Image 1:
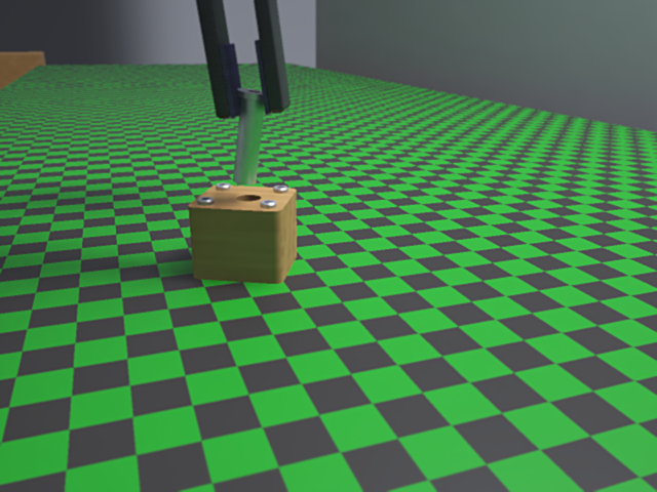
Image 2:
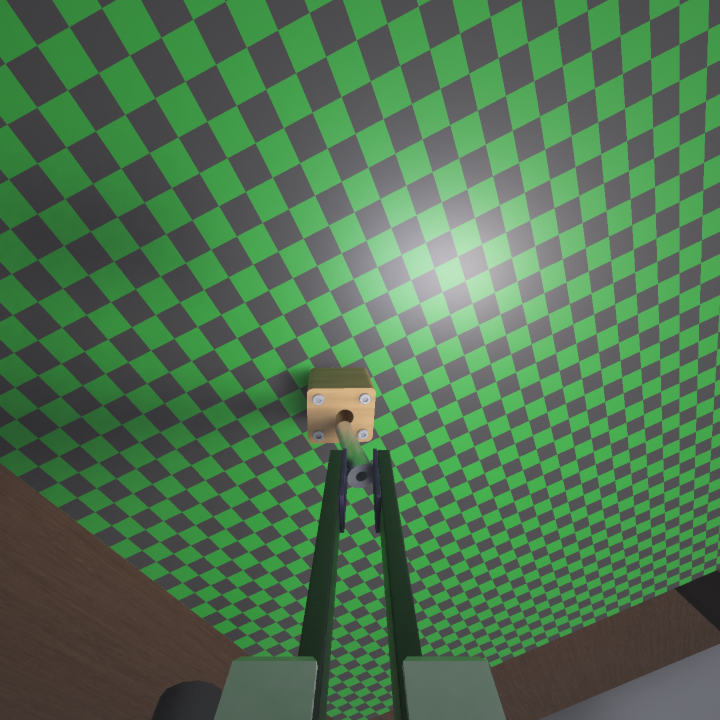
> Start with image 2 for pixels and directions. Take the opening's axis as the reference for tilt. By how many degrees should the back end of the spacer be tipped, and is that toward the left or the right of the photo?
8.2°, toward the left.
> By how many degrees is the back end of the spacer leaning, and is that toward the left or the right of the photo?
8.2°, toward the right.
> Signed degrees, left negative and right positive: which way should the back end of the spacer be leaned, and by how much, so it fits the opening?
-8.2°
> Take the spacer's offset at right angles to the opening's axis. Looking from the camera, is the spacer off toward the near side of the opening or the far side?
Far side
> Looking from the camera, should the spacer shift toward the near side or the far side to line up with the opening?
Near side
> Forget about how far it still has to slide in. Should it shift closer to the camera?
Yes
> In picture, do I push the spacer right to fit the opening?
Yes
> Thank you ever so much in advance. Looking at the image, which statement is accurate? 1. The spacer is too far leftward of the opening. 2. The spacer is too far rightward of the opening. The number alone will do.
1
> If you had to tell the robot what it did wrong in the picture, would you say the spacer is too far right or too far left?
I'd say it's too far left.
